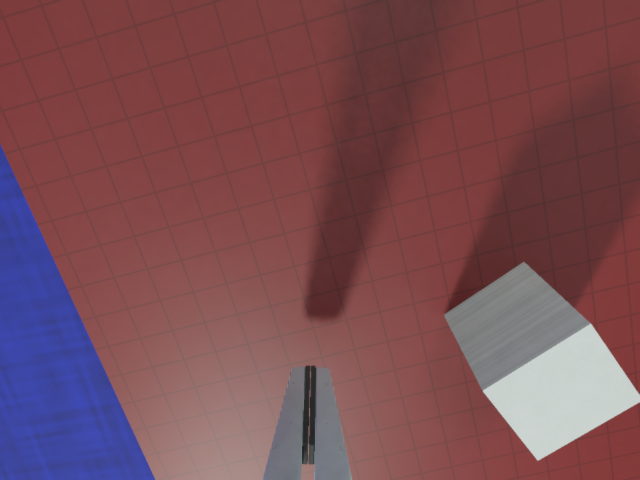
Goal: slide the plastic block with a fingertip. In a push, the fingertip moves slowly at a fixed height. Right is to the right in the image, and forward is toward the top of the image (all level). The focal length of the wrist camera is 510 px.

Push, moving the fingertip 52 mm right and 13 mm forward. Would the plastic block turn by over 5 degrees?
Yes.
